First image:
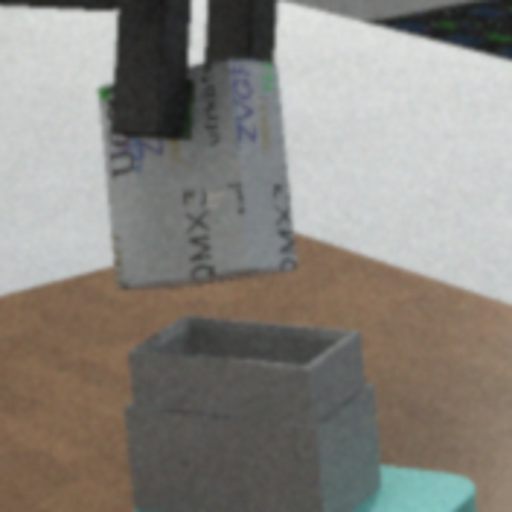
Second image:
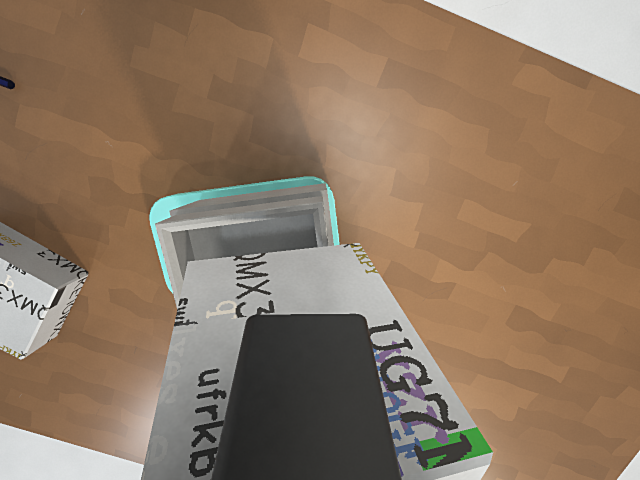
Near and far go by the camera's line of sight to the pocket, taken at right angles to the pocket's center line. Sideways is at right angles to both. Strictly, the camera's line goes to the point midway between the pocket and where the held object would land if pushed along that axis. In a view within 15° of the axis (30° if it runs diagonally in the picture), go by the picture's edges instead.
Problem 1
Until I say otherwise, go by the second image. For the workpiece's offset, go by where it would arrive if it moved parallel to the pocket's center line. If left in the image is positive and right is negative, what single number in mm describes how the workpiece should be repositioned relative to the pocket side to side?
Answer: +12.5 mm

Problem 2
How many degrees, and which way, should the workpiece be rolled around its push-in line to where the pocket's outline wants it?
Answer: 7° counterclockwise.

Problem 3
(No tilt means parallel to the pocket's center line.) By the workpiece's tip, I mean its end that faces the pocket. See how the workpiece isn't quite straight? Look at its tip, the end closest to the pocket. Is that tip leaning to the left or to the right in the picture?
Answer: Left

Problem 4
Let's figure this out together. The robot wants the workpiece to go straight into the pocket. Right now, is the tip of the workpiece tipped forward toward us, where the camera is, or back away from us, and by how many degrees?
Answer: Forward toward us, 9 degrees.

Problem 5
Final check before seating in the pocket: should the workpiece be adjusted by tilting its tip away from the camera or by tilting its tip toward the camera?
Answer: It should be adjusted by tilting its tip 9° away from the camera.
